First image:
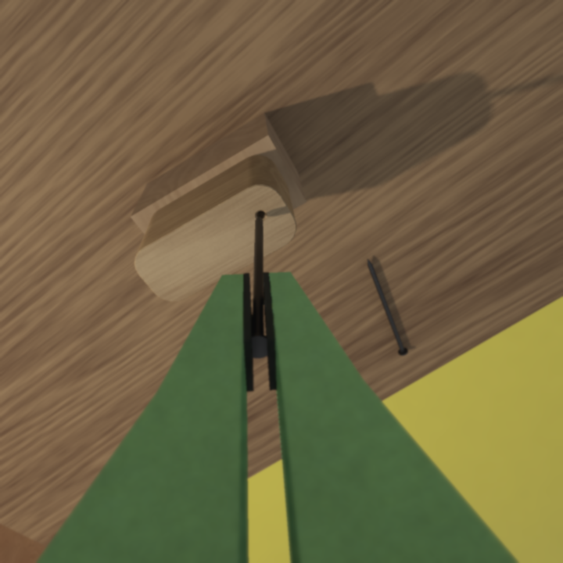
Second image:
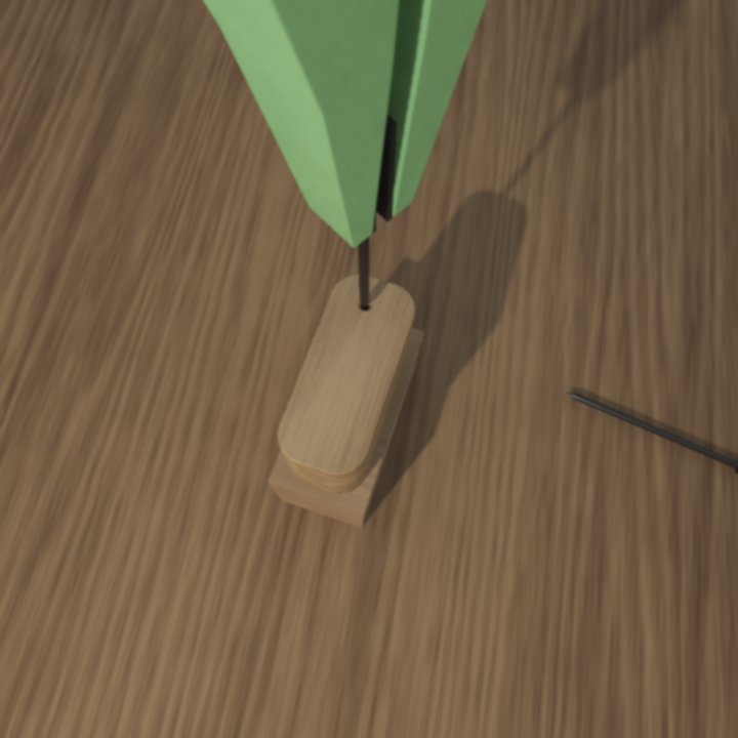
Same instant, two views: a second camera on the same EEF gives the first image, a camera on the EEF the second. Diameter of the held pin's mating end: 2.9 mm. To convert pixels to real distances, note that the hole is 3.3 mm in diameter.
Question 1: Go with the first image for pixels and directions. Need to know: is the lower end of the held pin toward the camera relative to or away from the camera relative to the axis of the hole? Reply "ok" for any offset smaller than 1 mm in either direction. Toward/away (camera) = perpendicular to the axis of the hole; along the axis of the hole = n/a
ok
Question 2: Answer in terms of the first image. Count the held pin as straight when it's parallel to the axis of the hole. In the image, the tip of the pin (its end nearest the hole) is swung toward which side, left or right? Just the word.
right
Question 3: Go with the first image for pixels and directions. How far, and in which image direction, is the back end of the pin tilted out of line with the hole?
2° to the left
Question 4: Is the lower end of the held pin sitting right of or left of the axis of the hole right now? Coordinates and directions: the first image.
left
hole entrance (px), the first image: (261, 215)
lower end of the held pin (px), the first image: (259, 216)
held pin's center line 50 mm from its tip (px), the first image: (258, 292)
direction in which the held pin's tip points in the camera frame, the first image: [-0.04, -0.51, 0.86]
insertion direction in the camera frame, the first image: [-0.07, -0.51, 0.86]
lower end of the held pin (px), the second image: (364, 306)
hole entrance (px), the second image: (365, 304)
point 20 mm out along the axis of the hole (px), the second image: (366, 272)
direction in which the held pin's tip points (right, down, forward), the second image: [0.00, 0.32, 0.95]
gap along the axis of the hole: 0 mm
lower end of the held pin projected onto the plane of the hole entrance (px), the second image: (364, 306)
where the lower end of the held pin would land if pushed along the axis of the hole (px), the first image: (259, 216)
